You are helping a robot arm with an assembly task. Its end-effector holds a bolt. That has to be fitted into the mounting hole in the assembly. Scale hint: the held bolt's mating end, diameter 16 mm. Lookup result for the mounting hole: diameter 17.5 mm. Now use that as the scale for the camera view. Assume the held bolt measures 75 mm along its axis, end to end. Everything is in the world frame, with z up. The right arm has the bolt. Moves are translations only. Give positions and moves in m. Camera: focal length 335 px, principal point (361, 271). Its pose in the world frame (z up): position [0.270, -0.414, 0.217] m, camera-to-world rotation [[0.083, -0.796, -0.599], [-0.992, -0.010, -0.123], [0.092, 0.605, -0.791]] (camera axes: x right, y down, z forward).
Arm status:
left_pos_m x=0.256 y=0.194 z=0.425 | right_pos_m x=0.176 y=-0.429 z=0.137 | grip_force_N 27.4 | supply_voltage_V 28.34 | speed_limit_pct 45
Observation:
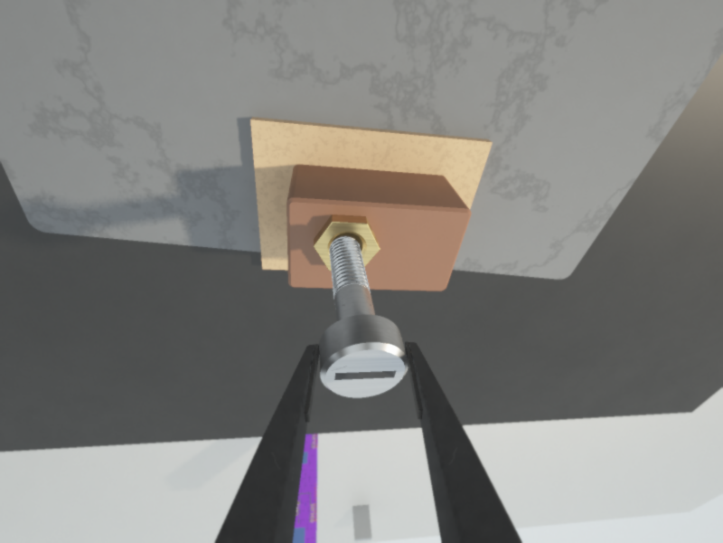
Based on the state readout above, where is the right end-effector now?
x=0.176 y=-0.429 z=0.137

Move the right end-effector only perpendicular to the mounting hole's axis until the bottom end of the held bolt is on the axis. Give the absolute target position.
x=0.171 y=-0.431 z=0.137

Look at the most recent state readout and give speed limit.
45%

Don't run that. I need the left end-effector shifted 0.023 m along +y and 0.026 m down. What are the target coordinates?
x=0.256 y=0.217 z=0.399
